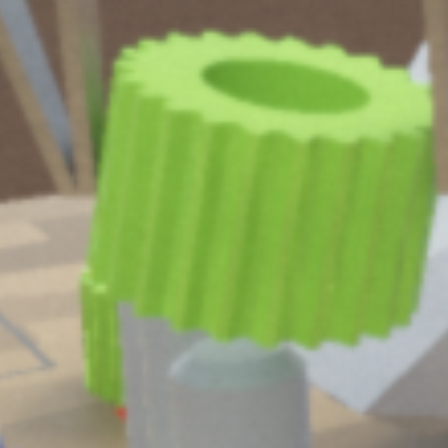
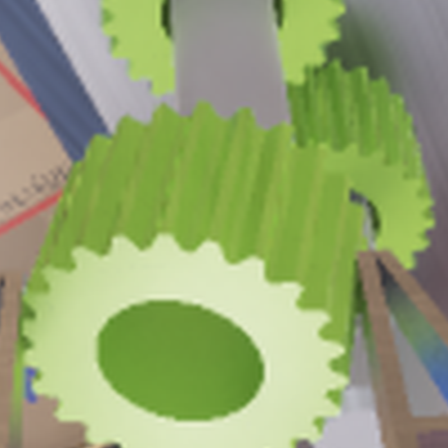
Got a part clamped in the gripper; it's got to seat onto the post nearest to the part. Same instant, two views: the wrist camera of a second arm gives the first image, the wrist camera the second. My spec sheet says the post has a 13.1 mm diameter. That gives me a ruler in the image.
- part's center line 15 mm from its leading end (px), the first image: (278, 132)

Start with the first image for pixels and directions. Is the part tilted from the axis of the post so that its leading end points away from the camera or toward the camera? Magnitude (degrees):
away, 4°

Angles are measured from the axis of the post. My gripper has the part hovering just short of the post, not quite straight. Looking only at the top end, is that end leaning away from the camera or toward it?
Toward the camera.
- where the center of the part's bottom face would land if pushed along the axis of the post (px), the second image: (210, 175)
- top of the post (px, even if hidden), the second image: (243, 213)

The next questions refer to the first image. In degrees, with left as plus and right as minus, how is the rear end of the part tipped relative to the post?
-12°
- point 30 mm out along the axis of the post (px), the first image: (219, 41)
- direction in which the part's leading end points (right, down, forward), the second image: [0.16, -0.55, 0.82]
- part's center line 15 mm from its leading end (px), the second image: (188, 328)
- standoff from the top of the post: 8.1 mm
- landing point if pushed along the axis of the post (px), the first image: (258, 366)
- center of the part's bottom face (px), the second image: (214, 226)

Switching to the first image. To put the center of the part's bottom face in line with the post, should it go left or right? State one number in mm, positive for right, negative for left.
-1.9
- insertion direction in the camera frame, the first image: [0.02, 0.98, 0.20]
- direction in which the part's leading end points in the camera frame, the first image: [-0.19, 0.95, 0.24]

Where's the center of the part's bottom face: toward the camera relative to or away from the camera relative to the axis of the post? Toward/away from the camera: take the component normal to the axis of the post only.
toward

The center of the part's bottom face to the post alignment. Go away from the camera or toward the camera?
away
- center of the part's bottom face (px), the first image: (253, 284)
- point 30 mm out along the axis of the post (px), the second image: (264, 424)
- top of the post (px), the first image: (237, 347)
